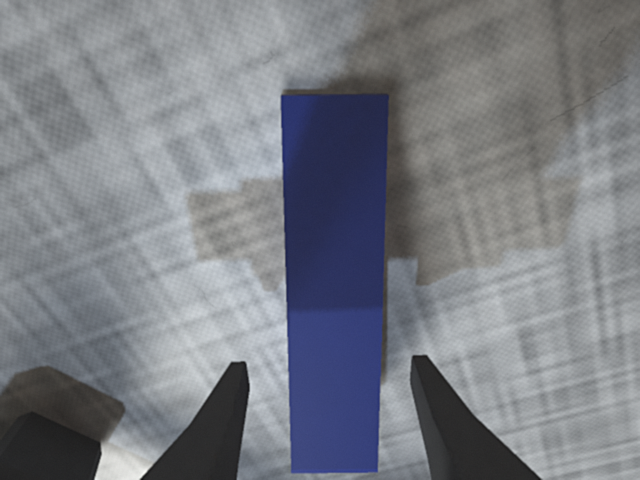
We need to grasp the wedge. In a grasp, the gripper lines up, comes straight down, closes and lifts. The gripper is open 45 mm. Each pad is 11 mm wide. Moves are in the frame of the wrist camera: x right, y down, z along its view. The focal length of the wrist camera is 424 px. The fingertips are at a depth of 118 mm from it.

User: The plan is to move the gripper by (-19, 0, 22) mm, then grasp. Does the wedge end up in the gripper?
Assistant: No.

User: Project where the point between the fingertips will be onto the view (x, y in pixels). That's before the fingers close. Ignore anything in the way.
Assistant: (270, 351)
